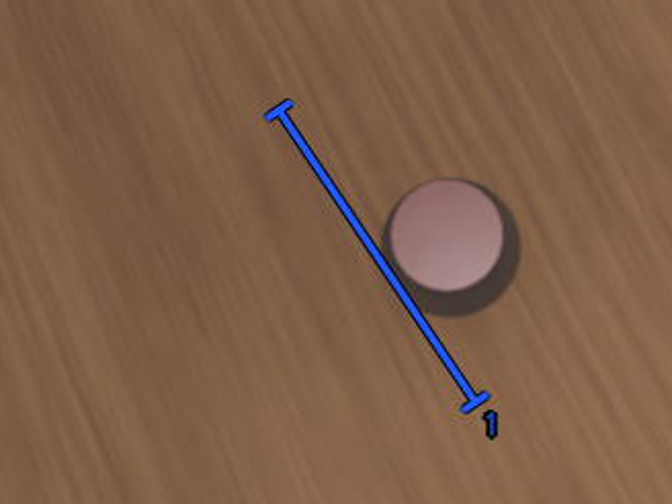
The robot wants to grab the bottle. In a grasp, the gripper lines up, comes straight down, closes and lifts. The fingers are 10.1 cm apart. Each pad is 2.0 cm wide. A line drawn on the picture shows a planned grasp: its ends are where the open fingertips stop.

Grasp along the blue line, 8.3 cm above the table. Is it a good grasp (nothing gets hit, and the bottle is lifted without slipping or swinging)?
No
